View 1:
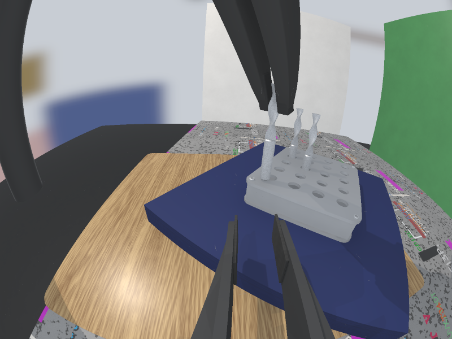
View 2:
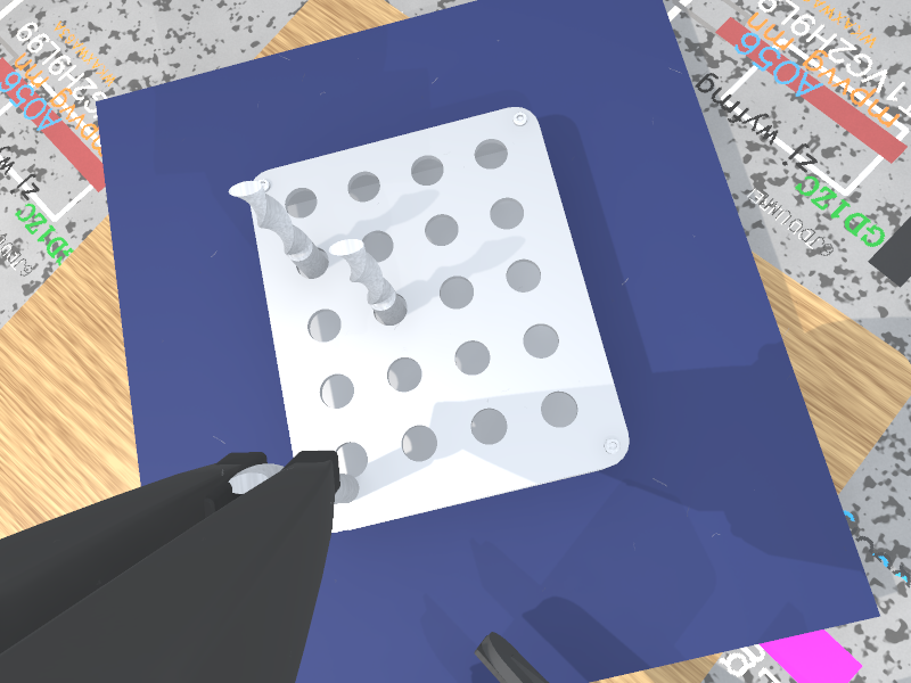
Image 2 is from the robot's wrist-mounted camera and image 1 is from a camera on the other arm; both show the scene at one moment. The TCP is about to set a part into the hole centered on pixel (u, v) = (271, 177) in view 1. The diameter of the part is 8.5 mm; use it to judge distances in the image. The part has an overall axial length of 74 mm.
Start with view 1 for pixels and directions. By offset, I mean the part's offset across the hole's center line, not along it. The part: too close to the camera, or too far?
Too close

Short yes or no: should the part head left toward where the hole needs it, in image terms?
No

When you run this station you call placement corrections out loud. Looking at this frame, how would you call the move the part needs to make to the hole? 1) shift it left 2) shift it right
2
